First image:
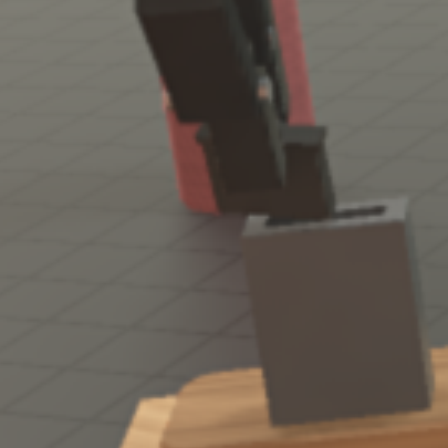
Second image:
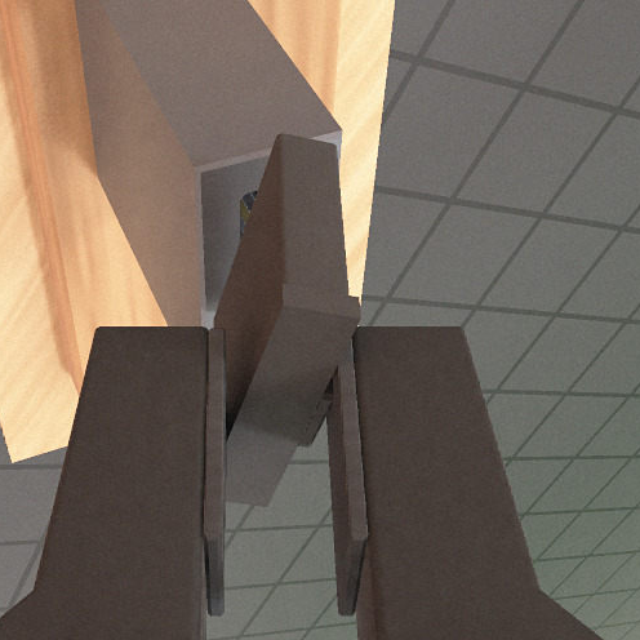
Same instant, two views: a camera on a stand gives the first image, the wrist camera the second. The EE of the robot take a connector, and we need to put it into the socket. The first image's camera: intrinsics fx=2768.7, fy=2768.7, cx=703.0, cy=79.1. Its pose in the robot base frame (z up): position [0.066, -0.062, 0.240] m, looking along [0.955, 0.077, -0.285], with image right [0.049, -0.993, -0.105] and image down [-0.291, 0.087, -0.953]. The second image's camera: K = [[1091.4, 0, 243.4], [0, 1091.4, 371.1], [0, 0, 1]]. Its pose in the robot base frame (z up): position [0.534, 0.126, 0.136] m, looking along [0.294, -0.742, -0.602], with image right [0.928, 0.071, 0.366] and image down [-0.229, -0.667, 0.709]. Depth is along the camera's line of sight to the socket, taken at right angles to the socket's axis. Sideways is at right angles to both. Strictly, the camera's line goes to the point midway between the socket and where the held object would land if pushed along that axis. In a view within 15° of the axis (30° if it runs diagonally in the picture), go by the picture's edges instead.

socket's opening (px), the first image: (325, 216)
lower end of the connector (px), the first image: (277, 209)
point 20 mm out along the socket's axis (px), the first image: (310, 118)
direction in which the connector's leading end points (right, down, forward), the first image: [0.07, 0.78, 0.62]
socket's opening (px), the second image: (268, 283)
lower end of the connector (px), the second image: (270, 238)
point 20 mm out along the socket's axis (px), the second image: (359, 440)
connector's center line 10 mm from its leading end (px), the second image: (271, 323)
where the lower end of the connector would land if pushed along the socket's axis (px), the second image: (257, 217)
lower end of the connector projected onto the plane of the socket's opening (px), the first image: (279, 223)
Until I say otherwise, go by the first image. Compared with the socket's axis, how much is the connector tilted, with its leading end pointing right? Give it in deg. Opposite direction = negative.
2
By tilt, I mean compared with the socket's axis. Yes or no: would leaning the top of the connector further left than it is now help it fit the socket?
no
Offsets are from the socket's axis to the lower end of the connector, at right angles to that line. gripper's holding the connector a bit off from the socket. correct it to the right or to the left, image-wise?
to the right
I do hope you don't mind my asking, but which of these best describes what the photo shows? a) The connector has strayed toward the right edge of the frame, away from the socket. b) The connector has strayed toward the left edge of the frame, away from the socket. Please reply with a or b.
b
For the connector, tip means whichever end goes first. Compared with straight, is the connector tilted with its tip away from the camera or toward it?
It's tilted with its tip away from the camera.
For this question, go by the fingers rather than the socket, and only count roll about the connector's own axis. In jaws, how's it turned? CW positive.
+14°
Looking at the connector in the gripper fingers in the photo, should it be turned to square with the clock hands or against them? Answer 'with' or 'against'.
against
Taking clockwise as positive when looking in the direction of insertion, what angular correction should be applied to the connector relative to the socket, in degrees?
-14°
